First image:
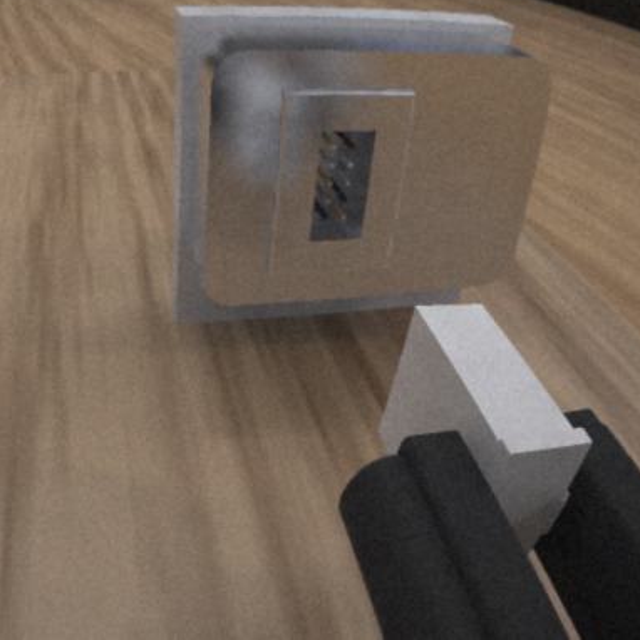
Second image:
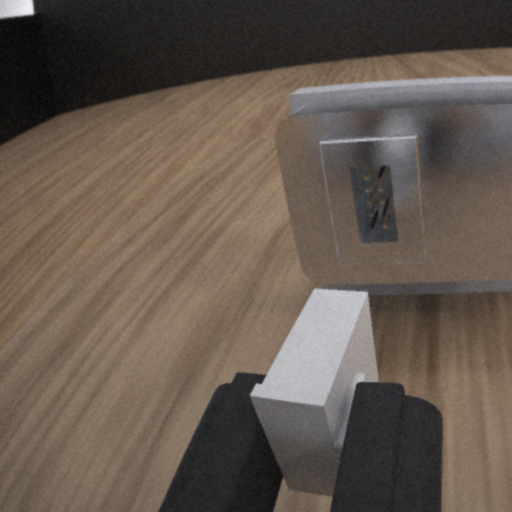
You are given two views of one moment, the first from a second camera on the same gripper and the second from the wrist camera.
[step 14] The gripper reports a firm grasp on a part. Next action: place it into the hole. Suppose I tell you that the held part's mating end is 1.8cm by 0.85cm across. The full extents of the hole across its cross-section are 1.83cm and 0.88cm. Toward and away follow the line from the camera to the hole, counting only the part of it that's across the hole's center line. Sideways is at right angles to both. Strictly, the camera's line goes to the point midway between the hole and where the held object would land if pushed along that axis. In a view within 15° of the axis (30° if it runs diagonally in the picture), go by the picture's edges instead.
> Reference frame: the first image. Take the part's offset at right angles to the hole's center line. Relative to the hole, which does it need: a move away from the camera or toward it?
toward
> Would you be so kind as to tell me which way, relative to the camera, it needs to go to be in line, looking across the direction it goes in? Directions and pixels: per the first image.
Toward the camera
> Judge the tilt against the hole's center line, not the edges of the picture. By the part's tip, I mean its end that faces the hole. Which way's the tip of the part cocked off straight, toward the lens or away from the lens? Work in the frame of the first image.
Away
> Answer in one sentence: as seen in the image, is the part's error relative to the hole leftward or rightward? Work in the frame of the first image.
Its error is leftward.
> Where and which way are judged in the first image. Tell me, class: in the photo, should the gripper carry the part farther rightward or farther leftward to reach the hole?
It should carry it farther rightward.
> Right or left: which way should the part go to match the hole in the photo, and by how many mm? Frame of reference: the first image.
Right, 4.4 mm
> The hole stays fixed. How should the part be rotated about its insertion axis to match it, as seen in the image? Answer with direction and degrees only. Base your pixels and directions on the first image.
counterclockwise 3 degrees
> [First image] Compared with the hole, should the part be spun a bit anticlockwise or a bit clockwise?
anticlockwise
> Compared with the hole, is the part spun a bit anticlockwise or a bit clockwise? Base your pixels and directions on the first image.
clockwise
